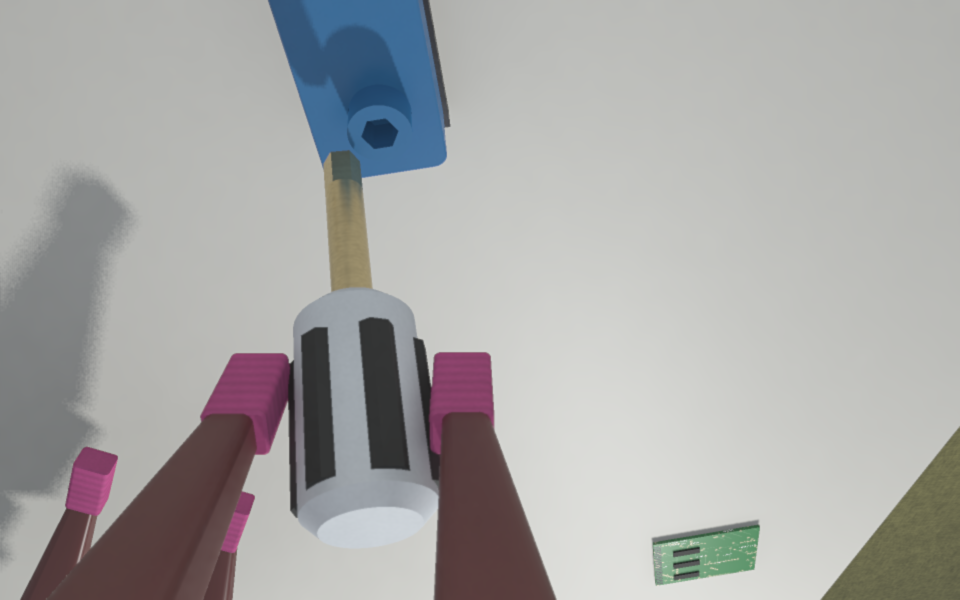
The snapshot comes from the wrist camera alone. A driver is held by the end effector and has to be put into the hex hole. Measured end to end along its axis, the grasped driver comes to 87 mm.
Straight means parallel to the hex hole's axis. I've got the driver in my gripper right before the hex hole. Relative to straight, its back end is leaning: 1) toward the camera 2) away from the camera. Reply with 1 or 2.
2
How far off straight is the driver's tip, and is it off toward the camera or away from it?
8°, toward the camera
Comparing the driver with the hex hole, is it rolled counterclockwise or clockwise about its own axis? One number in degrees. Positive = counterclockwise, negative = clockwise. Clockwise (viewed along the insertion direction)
-8
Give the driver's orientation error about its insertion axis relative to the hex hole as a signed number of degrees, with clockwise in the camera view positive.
8°
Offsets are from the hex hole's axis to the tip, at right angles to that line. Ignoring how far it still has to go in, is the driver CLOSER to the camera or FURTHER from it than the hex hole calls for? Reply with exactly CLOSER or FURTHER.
FURTHER
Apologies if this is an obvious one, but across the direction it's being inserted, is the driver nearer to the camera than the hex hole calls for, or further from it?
further
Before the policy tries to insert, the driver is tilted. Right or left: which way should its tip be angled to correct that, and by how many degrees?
Right, 6 degrees
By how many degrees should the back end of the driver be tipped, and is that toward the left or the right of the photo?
6°, toward the left.
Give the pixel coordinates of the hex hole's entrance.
[379, 134]
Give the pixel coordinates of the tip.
[341, 161]
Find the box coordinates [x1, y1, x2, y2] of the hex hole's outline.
[361, 118, 397, 148]
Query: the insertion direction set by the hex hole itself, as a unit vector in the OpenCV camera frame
[-0.08, -0.70, 0.71]
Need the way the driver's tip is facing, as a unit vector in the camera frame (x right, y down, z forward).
[-0.16, -0.80, 0.59]
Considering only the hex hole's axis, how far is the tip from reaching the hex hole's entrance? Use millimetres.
1.8 mm
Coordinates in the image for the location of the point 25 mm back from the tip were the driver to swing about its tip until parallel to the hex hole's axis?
[336, 231]
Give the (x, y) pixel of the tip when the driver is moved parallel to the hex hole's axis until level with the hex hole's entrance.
[341, 156]
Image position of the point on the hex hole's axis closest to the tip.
[379, 138]
